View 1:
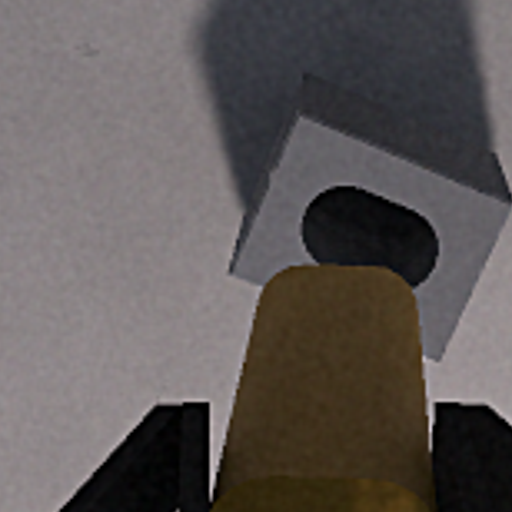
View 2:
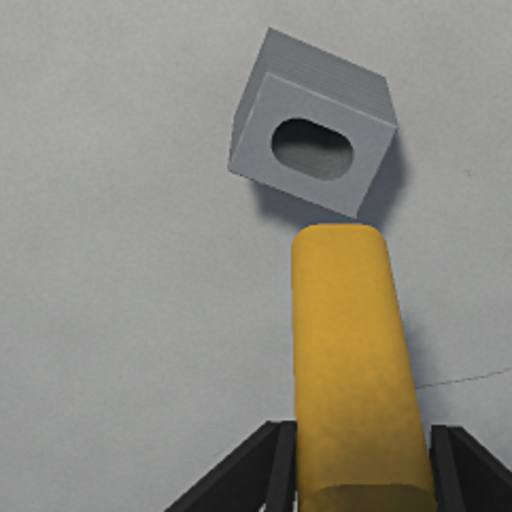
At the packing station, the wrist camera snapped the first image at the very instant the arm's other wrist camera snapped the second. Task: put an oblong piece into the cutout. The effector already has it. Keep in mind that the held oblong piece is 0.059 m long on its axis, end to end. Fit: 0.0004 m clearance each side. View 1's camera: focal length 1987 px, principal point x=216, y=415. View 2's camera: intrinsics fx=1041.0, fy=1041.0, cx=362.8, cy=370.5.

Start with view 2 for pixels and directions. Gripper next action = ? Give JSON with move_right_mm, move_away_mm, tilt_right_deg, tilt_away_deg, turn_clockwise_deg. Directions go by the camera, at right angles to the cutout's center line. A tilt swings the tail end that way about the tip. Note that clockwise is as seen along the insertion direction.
{"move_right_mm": -3.0, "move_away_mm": -1.9, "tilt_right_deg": 0, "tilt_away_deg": -1, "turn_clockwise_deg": 22}
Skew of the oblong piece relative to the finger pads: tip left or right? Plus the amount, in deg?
Left, 4°
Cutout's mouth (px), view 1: x=369, y=239
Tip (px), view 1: x=337, y=312
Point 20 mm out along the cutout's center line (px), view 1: x=371, y=284
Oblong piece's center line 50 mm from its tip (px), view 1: x=324, y=496
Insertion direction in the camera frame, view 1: [0.07, -0.30, 0.95]
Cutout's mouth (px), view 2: x=312, y=149
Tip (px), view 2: x=339, y=251
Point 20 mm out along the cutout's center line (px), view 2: x=315, y=194
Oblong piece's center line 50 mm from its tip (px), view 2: x=362, y=461
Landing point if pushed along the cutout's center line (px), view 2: x=330, y=158
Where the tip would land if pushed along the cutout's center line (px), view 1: x=340, y=224
